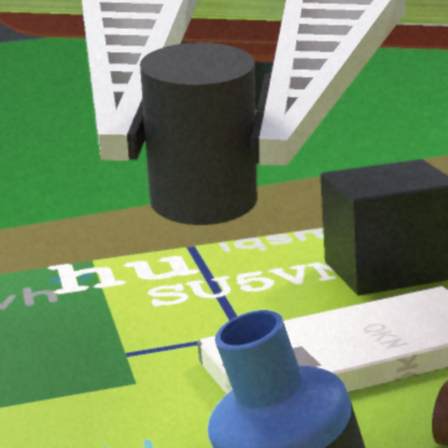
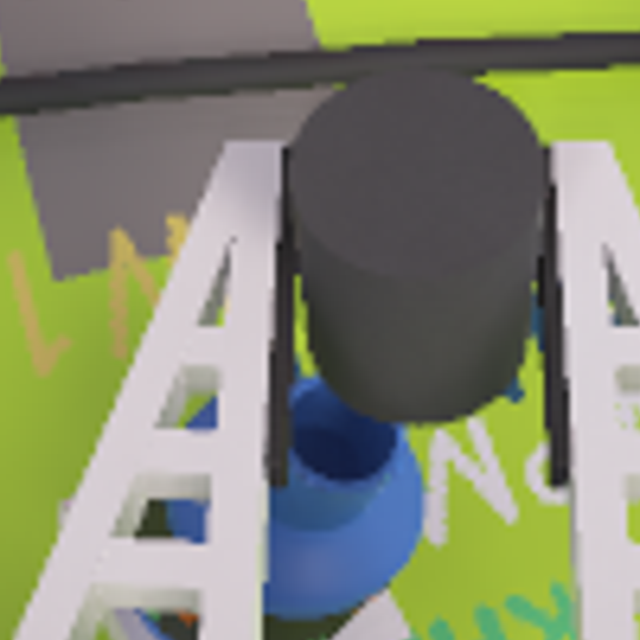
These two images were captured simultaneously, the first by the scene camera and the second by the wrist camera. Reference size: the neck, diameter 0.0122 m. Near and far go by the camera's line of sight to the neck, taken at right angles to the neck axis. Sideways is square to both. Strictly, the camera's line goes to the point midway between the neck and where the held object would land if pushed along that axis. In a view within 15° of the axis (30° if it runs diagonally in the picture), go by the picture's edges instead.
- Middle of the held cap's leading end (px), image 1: [204, 200]
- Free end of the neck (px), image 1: [248, 328]
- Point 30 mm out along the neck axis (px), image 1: [192, 170]
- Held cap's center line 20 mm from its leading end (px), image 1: [198, 83]
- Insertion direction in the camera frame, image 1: [0.24, 0.86, 0.46]
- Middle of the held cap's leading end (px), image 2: [417, 331]
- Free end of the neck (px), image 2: [341, 431]
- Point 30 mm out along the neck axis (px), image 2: [438, 294]
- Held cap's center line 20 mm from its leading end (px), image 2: [417, 195]
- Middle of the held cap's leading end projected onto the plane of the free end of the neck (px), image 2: [341, 437]
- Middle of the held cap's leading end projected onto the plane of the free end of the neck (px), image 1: [248, 326]
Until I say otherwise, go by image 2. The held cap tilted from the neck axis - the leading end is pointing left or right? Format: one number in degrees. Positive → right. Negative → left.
15
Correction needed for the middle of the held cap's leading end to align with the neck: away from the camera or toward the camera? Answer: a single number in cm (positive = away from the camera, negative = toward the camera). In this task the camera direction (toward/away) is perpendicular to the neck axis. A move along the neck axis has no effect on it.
0.05
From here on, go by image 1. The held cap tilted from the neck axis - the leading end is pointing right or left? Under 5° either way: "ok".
Left
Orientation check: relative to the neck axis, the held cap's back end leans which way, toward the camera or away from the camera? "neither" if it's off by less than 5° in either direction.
Toward
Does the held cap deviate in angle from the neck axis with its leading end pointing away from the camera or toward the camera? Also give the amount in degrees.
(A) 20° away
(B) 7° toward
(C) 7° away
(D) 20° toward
C
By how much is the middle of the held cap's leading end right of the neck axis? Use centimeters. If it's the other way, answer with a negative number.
0.02
